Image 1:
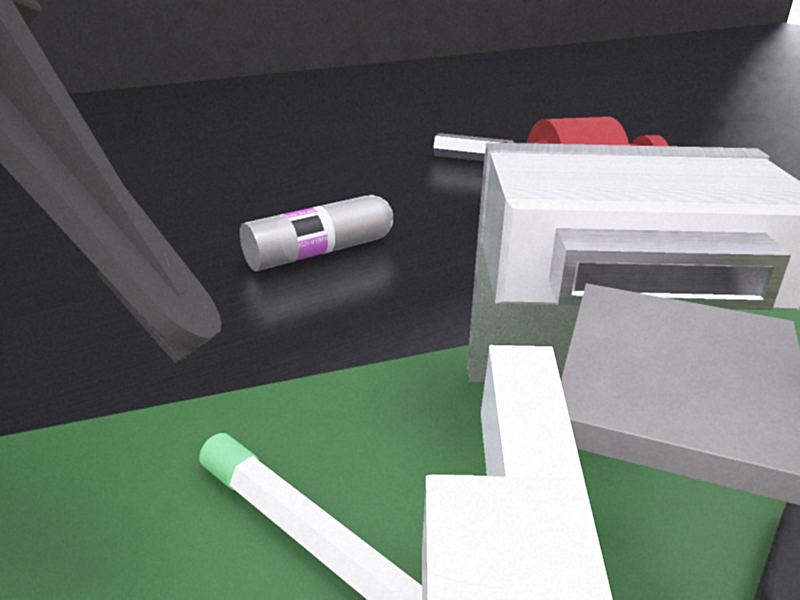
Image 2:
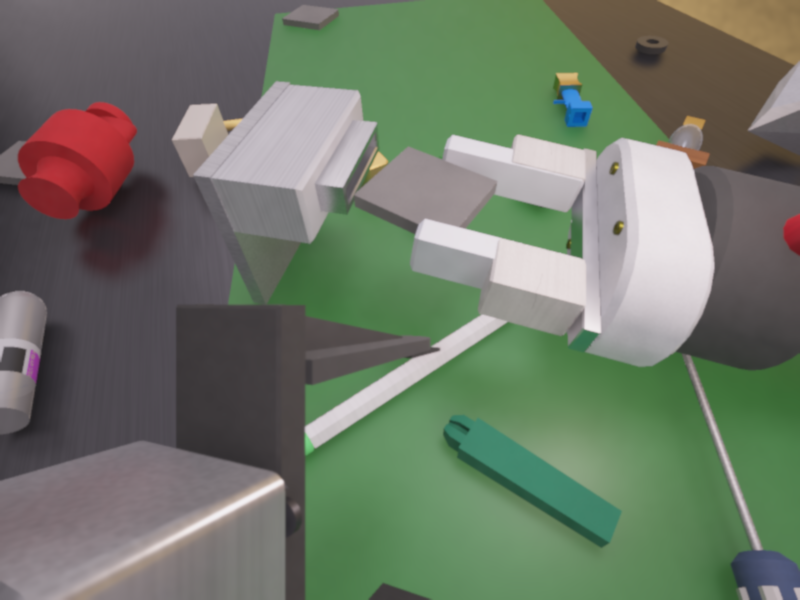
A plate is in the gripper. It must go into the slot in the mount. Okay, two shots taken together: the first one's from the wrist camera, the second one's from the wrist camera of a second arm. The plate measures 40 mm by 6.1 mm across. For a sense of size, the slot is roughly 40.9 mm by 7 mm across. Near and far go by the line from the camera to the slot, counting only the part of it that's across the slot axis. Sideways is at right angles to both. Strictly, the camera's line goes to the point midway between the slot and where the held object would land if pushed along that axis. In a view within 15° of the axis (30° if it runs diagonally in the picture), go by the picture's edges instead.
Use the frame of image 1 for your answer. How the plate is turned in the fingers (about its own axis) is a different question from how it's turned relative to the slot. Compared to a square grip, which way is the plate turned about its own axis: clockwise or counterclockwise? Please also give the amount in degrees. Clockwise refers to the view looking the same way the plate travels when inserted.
0 degrees

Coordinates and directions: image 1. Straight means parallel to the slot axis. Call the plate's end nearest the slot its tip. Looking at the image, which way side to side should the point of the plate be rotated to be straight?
Left

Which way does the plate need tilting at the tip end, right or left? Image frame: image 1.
Left

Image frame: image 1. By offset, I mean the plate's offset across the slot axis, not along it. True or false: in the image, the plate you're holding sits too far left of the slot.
True

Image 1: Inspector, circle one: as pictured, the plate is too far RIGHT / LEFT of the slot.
Left

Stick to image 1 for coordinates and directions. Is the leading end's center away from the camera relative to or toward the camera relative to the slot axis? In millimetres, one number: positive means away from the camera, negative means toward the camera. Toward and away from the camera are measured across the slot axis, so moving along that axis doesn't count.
2.4

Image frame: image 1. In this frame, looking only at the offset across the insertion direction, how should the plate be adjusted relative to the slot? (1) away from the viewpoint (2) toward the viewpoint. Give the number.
2
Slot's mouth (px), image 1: (671, 280)
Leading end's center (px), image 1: (681, 313)
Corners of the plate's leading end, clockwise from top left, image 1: (586, 282), (793, 320), (783, 345), (581, 306)
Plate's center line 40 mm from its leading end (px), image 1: (679, 442)
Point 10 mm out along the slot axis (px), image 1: (688, 304)
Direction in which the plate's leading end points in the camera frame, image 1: [0.35, -0.50, 0.79]
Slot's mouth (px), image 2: (362, 166)
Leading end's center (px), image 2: (382, 175)
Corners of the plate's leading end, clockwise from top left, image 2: (353, 194), (407, 146), (407, 158), (354, 206)
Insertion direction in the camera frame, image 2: [-0.97, -0.17, 0.19]
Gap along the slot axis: 8.4 mm
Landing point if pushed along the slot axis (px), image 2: (363, 172)
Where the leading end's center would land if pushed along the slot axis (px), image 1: (668, 293)

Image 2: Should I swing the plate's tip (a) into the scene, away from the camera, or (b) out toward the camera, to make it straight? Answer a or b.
b
